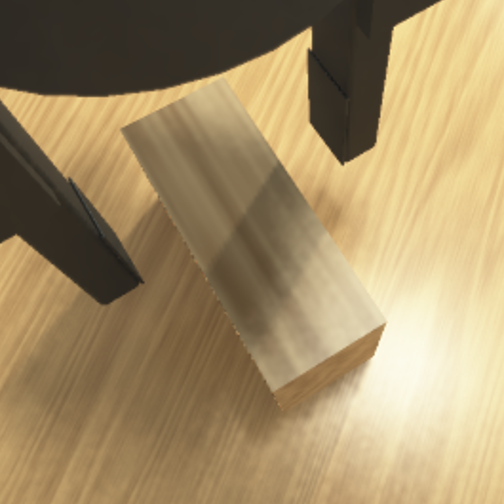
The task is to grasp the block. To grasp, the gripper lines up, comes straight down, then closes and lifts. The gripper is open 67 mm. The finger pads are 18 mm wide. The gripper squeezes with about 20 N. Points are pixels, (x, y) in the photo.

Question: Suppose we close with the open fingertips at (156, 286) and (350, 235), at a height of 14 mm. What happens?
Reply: It's held firmly, and lifts cleanly.
